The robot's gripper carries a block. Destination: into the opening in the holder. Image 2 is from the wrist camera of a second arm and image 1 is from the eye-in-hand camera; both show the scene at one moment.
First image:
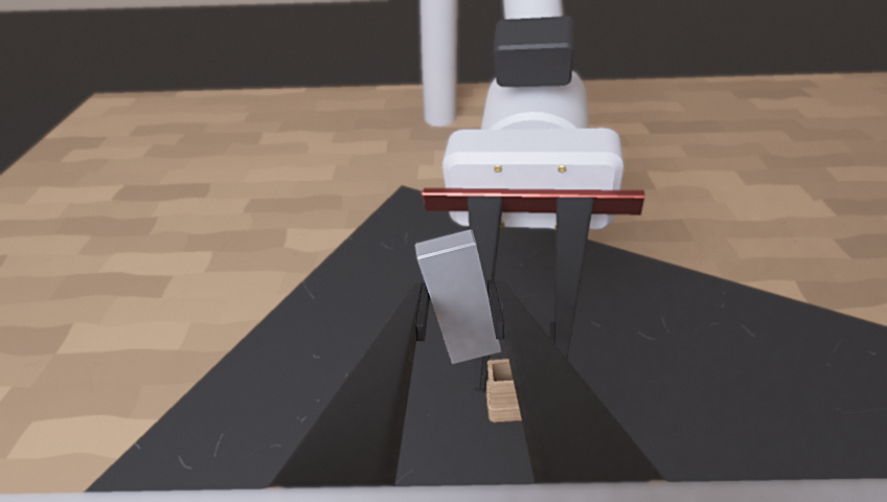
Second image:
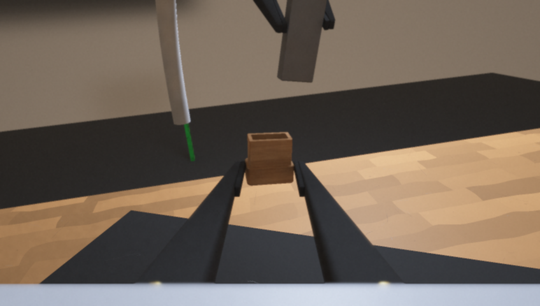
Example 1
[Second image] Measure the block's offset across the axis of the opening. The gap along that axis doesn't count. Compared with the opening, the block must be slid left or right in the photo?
Left
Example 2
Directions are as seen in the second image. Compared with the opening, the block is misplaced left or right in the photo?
Right
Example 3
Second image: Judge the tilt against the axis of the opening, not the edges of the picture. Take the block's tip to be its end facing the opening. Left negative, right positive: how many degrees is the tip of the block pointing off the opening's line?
-6°
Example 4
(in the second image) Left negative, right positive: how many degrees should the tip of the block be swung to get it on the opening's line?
6°
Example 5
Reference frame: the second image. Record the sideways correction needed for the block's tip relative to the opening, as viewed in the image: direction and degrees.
Right, 6°
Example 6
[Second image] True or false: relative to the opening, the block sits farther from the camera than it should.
True
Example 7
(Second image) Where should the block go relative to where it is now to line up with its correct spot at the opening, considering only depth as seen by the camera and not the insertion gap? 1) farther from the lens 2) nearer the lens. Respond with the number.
2
